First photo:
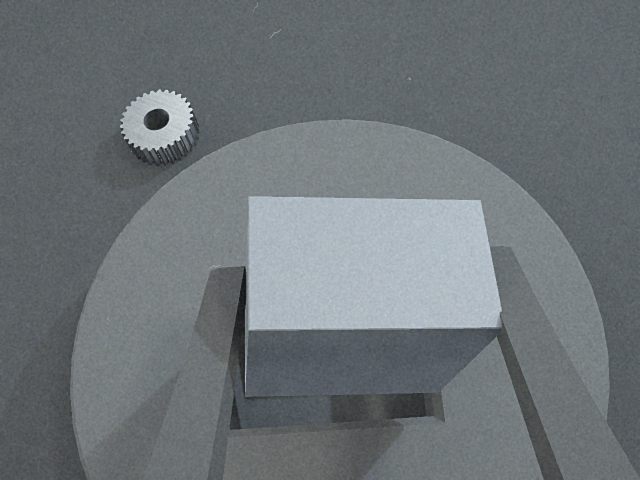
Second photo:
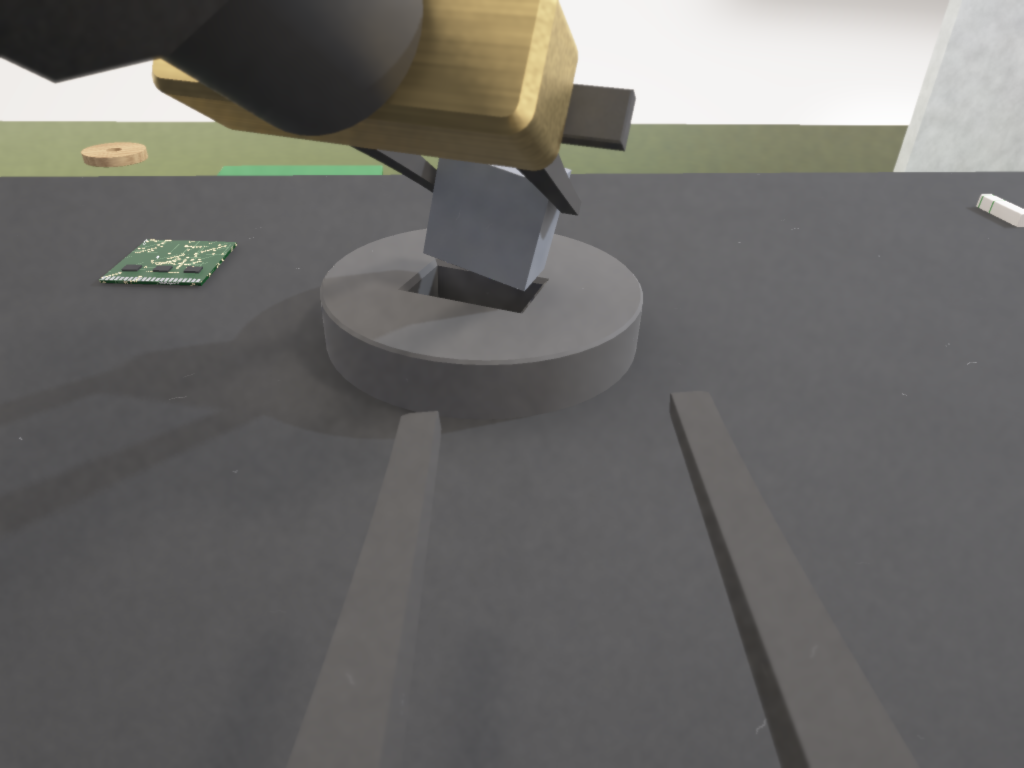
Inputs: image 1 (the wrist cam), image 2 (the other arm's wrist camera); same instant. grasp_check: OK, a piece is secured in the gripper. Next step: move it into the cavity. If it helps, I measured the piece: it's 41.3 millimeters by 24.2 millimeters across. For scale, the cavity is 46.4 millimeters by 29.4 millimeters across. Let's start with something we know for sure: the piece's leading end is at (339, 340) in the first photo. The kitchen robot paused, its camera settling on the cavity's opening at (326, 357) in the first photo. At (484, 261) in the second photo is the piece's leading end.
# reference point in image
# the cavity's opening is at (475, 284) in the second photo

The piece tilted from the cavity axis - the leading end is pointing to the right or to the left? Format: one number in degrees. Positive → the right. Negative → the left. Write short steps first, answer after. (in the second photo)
Leading end at (484, 261)
30 mm back along its center line: (501, 186)
If it were straight, that would be at (485, 183)
The difference has a component of 15.8 px to the right
At about 2.78 px/mm, that's 15.8 / 2.78 = 5.7 mm
Its rear end leans asin(5.7 / 30) = 11° that way, so its leading end points to the left
So: -11
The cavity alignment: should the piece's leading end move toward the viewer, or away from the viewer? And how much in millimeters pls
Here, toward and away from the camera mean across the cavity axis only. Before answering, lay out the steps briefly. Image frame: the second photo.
The second photo: leading end at (484, 261), cavity at (475, 284)
The first photo: leading end at (339, 340), cavity at (326, 357)
Let g be the gap along the axis, d the offset away from the second photo's camera, and s the offset to the right in the second photo
s ≈ 3.6 mm
In the second photo it looks 8.6 mm out along the axis: 0.91 g + 0.42 d = 8.6
In the first photo it looks 2.9 mm out along the axis: 0.28 g + 0.94 d + 0.19 s = 2.9
Solving: g = 9.7 mm, d = -0.5 mm
So: 0.5 mm away
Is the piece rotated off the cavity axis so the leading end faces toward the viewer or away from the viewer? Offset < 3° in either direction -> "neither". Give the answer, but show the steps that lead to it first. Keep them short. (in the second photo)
If it were straight, the piece would be seen about 67° from end-on
It's seen about 65° from end-on
Its rear end leans 67 - 65 = 2° toward the viewer, so its leading end points away from the viewer
So: neither
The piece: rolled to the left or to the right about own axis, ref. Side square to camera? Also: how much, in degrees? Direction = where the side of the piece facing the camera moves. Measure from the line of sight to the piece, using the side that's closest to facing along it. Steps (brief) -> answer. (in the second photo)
Across its leading end, its midline runs from (436, 243) to (534, 279)
Square to the camera, that would run from (432, 248) to (537, 273)
So it's rolled about 17° to the left
So: 17° left
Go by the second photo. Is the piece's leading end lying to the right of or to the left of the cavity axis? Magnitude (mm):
3.6 mm right
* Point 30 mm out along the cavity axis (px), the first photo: (316, 314)
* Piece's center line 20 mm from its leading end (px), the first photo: (354, 305)
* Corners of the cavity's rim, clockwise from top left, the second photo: (404, 288), (437, 260), (543, 279), (518, 310)
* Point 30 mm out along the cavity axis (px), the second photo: (475, 209)
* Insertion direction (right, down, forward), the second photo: [-0.03, 0.84, 0.54]
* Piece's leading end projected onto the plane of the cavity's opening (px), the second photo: (484, 284)
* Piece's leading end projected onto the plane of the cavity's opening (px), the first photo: (341, 352)
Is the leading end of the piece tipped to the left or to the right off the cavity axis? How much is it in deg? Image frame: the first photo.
11° left
